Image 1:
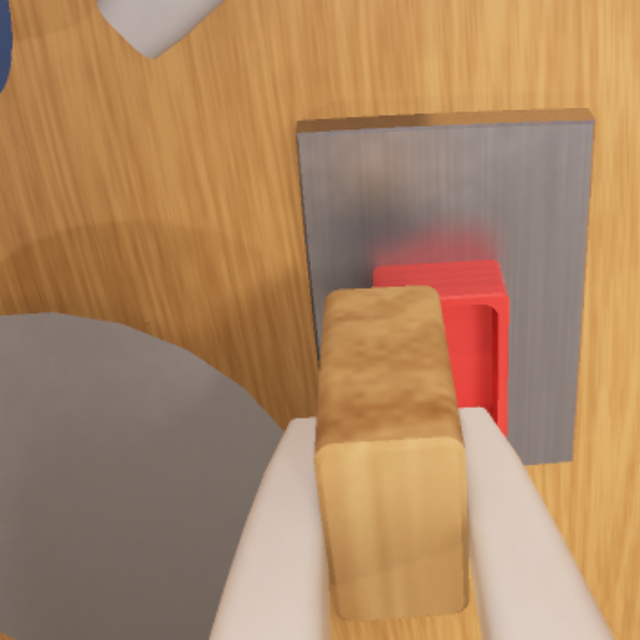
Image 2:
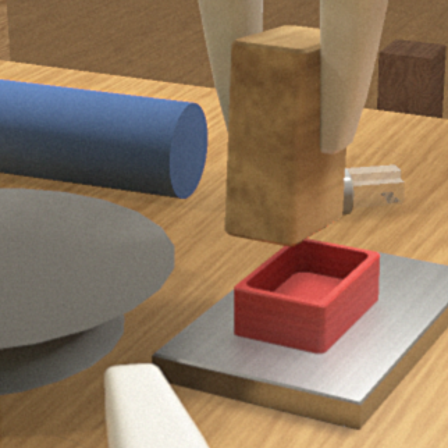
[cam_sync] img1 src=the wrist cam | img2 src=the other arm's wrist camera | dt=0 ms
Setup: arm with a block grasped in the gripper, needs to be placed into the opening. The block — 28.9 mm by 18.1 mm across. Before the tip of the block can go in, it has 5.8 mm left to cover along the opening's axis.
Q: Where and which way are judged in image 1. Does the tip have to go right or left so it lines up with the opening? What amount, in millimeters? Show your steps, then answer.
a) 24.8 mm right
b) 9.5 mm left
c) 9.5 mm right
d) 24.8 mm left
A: Tip at [385, 366], opening at [444, 379]
Gap along the axis ≈ 5.8 mm
Pushed straight in, it lands at [384, 346]
Its miss has a component of 55.8 px left
Scale that way ≈ 5.88 px/mm
Offset = 55.8 / 5.88 = 9.5 mm
Final answer: c
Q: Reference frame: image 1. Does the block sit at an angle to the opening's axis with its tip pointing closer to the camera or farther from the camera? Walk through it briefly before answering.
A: Tip at [385, 366]
30 mm back along its center line: [391, 474]
If it were straight, that would be at [394, 491]
The difference has a component of 16.7 px closer to the camera
At about 5.39 px/mm, that's 16.7 / 5.39 = 3.1 mm
Its back end leans asin(3.1 / 30) = 6° that way, so its tip points farther from the camera
Final answer: farther
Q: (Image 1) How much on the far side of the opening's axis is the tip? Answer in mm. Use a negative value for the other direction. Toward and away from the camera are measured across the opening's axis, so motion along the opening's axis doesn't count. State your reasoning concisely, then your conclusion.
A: Image 1: tip at [385, 366], opening at [444, 379]
Image 2: tip at [284, 226], opening at [308, 269]
Let g be the gap along the axis, d the offset away from image 1's camera, and s the offset to the right in image 1
s ≈ -9.5 mm
In image 1 it looks -3.5 mm out along the axis: 0.6 g + 0.8 d + 0.04 s = -3.5
In image 2 it looks 9.8 mm out along the axis: 0.91 g - 0.38 d - 0.15 s = 9.8
Solving: g = 5.8 mm, d = -8.2 mm
Final answer: -8.2
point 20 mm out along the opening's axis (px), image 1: [455, 455]
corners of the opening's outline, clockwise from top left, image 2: [241, 285], [298, 239], [372, 253], [319, 302]
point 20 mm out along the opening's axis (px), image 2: [310, 186]
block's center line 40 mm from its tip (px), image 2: [293, 54]
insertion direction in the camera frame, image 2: [-0.01, 0.92, 0.39]
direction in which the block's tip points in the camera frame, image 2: [-0.05, 0.95, 0.30]
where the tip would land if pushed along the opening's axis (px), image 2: [284, 249]
